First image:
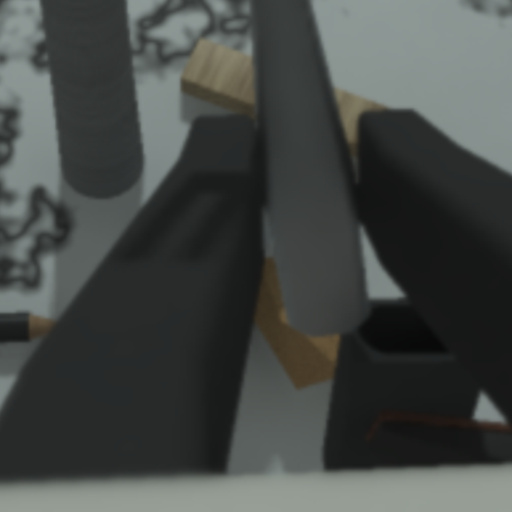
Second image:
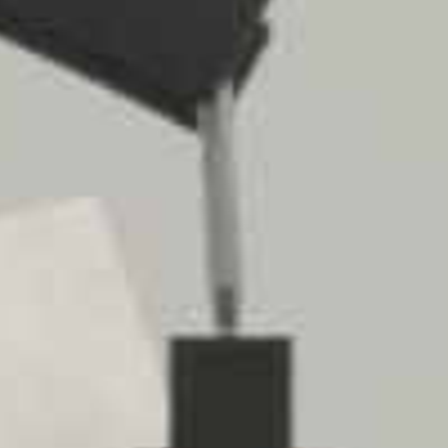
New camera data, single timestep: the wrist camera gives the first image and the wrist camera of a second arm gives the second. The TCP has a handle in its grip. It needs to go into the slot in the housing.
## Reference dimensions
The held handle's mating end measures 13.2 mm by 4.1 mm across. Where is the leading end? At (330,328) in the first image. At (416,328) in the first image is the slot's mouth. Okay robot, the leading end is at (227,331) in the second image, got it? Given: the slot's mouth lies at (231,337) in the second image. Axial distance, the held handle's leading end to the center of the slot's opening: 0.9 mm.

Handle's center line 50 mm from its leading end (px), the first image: (296,110)
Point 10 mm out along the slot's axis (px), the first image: (425,288)
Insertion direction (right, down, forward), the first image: [-0.03, 0.73, 0.68]
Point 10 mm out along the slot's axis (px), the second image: (232,247)
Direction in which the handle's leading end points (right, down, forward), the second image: [0.05, 0.97, -0.24]
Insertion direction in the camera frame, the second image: [-0.01, 1.00, -0.06]
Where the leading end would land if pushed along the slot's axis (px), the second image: (227,339)
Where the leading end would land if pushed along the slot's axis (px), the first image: (330,332)
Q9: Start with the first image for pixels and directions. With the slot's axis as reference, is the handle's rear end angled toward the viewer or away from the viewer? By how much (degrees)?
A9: Toward, 6°
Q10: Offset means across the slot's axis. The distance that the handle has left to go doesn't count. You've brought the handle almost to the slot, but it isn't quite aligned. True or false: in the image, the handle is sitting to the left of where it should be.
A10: True
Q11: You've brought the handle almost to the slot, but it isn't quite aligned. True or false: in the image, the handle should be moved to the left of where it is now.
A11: False
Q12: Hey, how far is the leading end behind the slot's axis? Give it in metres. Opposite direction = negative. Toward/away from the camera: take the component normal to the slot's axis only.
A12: -0.0043
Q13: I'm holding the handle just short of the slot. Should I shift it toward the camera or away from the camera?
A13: I should shift it away from the camera.
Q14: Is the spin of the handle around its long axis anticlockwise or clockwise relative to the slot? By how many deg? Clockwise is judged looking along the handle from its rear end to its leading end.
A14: 0°
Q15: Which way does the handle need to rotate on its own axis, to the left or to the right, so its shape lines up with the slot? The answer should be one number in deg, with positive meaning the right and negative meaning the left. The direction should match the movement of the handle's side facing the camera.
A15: 0
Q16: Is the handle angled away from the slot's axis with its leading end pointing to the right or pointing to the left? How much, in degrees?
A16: Right, 9°
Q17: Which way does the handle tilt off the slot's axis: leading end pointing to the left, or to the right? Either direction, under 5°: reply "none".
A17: Right
